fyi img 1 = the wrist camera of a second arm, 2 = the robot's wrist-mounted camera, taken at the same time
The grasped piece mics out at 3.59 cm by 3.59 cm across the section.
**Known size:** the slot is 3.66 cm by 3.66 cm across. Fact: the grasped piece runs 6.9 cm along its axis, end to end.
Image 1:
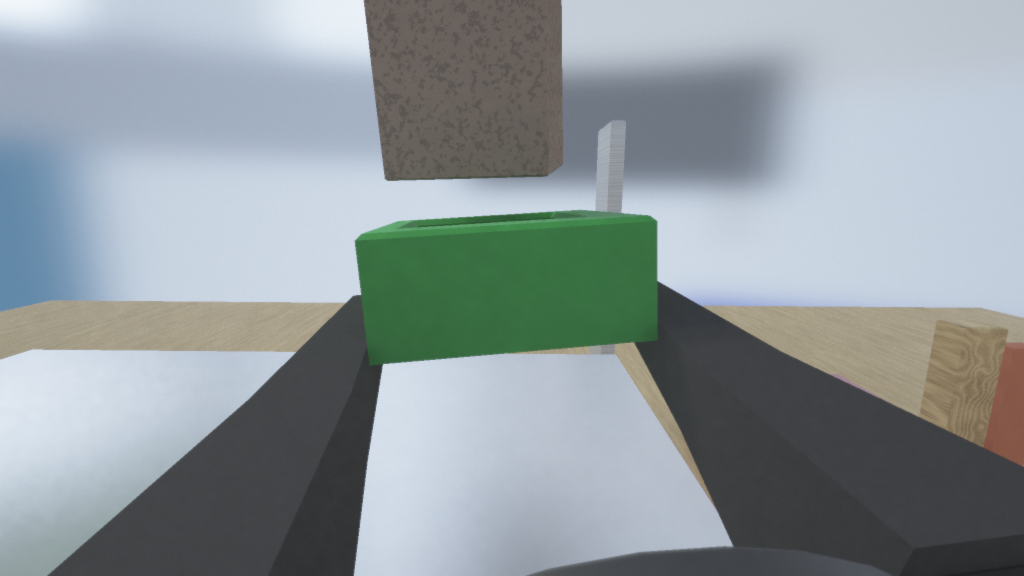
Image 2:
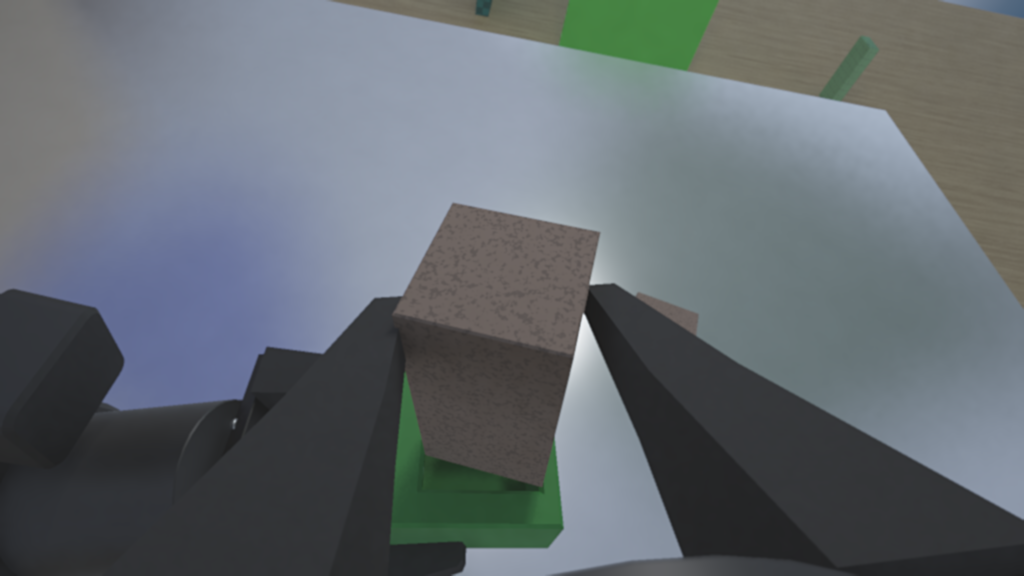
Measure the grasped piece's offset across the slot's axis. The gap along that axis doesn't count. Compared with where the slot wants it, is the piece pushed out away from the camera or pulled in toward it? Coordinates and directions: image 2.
Pushed out
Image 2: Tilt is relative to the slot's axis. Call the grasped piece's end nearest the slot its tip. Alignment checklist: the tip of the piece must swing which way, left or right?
left
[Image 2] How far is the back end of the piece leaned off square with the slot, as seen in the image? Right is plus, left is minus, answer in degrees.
-7°
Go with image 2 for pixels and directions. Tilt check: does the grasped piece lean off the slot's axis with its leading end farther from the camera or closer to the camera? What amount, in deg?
farther, 2°
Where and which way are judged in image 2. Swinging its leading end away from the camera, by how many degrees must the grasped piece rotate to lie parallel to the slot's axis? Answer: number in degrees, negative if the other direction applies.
-2
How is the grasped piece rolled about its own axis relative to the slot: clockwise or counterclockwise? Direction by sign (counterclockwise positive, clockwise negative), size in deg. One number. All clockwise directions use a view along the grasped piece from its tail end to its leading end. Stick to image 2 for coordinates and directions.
-17
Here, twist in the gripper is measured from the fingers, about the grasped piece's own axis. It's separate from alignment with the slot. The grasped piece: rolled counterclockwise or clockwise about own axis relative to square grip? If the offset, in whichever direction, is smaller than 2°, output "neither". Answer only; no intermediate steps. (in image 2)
clockwise
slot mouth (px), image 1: [489, 218]
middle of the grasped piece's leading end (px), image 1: [483, 172]
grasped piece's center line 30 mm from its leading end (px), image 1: [476, 36]
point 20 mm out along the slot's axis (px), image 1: [483, 132]
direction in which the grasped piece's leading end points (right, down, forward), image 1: [0.04, 0.95, 0.31]
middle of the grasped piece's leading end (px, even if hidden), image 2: [499, 417]
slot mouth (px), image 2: [482, 432]
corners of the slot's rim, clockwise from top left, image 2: [430, 382], [532, 387], [539, 489], [422, 487]
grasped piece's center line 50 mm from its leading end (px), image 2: [503, 322]
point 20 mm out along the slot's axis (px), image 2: [489, 404]
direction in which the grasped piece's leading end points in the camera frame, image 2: [-0.04, 0.65, 0.76]
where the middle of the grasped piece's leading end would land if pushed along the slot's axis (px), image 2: [494, 432]
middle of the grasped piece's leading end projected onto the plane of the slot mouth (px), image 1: [486, 218]
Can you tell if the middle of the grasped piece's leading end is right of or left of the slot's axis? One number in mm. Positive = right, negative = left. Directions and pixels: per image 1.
-1
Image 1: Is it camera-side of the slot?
No.
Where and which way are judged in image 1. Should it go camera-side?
Yes.
